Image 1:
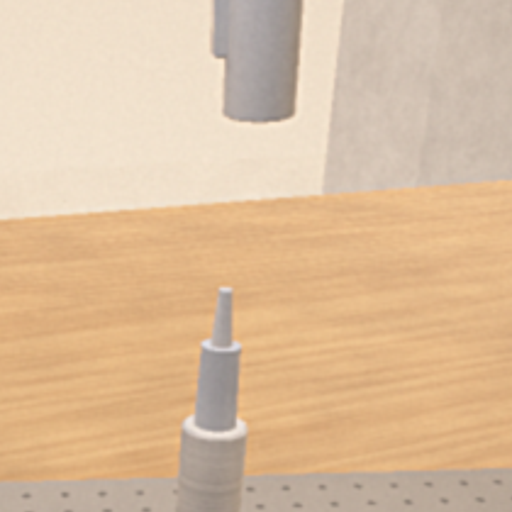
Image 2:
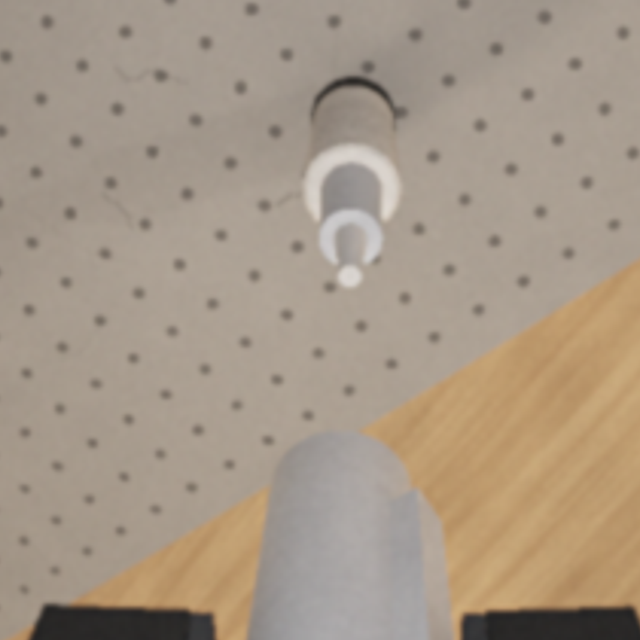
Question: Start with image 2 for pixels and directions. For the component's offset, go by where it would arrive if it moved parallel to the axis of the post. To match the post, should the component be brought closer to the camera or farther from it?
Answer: Closer
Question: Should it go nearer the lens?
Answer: Yes
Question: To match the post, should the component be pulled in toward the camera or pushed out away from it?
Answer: Pulled in
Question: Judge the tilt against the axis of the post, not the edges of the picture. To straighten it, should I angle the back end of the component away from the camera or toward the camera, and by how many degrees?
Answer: Away from the camera, 6 degrees
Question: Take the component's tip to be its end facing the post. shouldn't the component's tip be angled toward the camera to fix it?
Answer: yes
